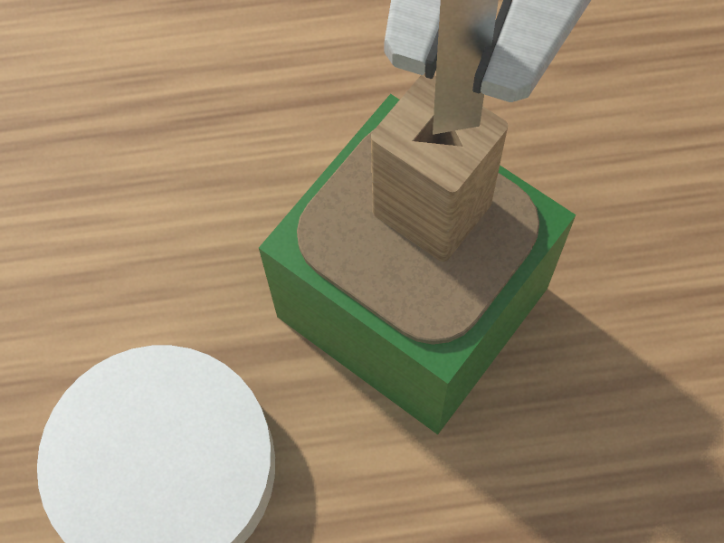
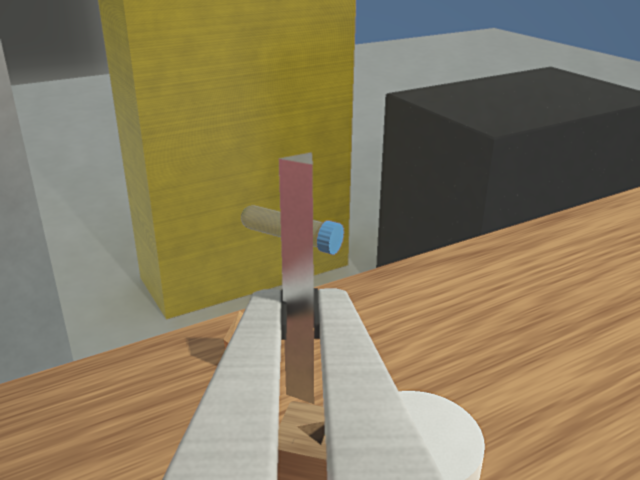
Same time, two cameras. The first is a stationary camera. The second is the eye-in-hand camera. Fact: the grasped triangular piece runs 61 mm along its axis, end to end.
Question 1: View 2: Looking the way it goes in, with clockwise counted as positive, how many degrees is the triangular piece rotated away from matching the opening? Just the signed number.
-17
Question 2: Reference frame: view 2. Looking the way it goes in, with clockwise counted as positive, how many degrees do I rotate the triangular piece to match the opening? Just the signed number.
+17
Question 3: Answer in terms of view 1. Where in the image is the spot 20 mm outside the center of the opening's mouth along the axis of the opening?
(445, 71)
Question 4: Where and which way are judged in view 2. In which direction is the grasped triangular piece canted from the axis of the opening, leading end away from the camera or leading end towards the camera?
Towards
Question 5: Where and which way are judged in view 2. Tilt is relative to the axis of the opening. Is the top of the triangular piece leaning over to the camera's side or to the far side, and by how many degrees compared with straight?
To the far side, 3 degrees.
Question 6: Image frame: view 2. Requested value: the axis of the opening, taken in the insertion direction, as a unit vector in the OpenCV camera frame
[0.00, 0.88, 0.48]
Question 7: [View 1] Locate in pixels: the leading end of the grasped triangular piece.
(453, 118)
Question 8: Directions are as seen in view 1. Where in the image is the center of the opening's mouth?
(439, 130)
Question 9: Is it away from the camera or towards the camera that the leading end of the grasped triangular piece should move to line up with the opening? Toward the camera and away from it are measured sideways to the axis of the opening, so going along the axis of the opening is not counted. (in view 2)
Towards
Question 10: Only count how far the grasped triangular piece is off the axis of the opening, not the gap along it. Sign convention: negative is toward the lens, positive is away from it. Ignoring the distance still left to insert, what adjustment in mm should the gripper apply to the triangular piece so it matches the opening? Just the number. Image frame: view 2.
-2.2
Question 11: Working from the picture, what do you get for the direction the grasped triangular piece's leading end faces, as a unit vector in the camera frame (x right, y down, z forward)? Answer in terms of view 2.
[0.00, 0.91, 0.42]
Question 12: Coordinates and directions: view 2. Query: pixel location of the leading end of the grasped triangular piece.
(304, 394)
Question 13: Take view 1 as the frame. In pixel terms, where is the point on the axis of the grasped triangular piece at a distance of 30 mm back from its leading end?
(462, 26)
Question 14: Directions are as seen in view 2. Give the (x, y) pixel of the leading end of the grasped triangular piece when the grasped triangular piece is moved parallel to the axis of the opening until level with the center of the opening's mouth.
(304, 423)
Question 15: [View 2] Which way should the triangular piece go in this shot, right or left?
It should go right.
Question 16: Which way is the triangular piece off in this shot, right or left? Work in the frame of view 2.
It's off to the left.
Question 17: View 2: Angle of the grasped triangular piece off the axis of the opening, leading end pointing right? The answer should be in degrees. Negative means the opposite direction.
0
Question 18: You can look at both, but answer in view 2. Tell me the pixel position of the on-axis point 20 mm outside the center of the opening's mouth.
(315, 368)
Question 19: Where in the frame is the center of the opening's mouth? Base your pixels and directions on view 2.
(315, 430)
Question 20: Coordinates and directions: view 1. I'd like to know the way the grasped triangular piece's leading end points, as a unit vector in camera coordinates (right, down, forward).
[0.03, 0.31, 0.95]
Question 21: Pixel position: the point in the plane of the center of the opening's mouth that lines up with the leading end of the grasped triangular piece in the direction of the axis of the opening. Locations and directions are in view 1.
(450, 145)
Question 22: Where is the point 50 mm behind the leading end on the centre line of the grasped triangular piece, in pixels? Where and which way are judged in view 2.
(301, 208)
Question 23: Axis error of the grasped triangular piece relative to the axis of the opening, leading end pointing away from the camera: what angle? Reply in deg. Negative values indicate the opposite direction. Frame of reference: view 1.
3
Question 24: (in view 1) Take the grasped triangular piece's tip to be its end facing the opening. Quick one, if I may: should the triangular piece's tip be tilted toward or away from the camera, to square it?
Toward
